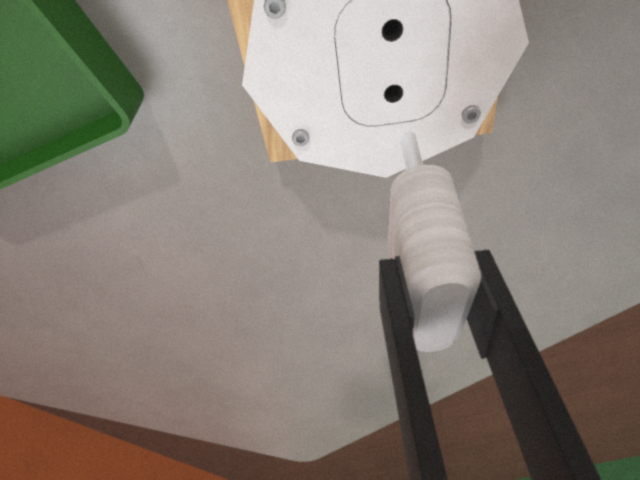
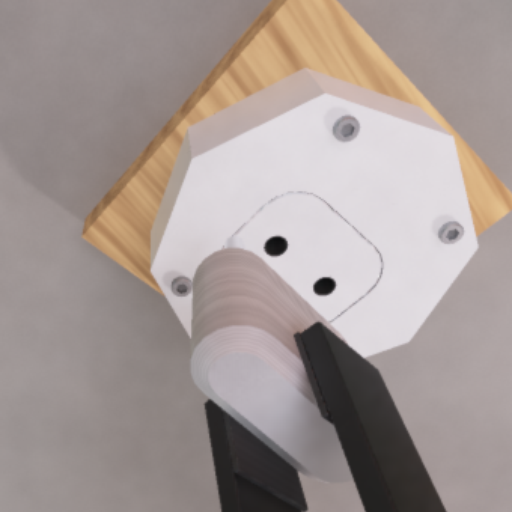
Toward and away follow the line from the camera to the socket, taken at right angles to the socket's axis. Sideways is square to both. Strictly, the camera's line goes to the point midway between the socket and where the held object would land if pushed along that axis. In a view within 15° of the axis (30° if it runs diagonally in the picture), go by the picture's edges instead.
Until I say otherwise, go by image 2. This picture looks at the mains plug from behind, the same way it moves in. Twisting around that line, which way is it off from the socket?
Clockwise.
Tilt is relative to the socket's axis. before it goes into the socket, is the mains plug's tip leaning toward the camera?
no
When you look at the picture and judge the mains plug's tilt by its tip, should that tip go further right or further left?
The tip should go further left.
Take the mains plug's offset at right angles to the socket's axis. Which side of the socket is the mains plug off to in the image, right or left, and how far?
Left, 8.6 mm
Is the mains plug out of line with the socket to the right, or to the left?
left
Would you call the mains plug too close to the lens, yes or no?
Yes
